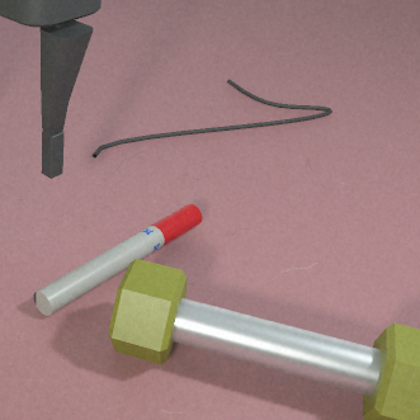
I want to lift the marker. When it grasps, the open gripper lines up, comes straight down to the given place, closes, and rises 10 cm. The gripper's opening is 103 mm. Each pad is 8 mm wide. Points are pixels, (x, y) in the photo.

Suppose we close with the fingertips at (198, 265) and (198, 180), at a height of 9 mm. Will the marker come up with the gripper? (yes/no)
no
